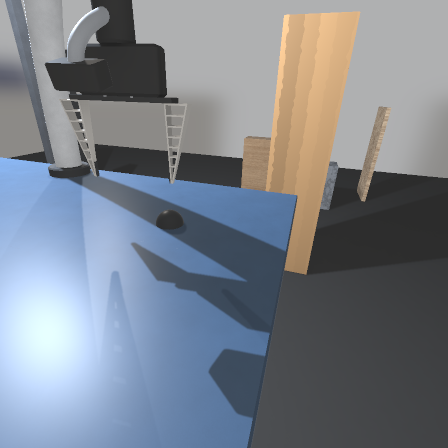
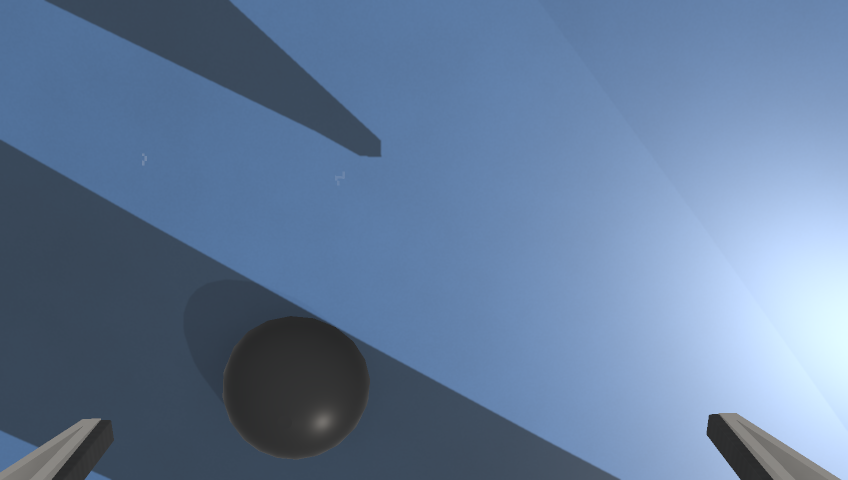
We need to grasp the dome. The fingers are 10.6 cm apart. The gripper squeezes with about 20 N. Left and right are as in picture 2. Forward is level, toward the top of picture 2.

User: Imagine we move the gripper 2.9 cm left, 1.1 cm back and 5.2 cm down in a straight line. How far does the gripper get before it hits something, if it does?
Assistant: All the way
